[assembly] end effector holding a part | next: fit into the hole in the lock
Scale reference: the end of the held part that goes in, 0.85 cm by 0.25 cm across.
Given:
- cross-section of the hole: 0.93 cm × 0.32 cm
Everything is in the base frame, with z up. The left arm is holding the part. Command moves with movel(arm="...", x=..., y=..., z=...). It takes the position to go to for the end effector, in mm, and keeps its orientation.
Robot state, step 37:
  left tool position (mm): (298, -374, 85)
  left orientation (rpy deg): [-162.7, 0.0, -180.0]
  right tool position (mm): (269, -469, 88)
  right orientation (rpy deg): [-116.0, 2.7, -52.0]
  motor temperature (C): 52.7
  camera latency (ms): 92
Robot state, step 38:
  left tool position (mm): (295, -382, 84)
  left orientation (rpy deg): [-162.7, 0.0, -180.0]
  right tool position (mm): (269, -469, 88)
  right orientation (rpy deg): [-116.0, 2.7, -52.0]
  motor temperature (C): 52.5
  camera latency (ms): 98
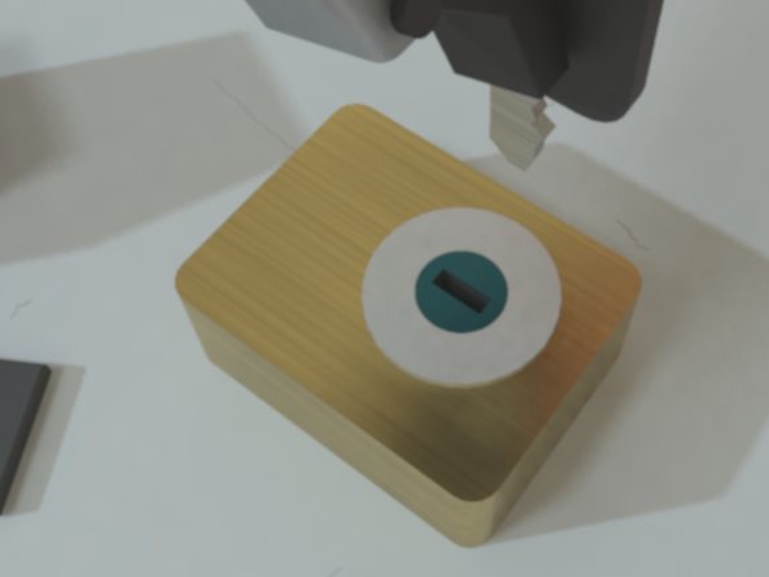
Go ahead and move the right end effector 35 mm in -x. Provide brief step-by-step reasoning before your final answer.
Now at (269, -469, 88)
Move by (-35, 0, 0)
x: 269 - 35 = 234
y: -469 + 0 = -469
z: 88 + 0 = 88
Final answer: movel(arm="right", x=234, y=-469, z=88)
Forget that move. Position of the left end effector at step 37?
(298, -374, 85)
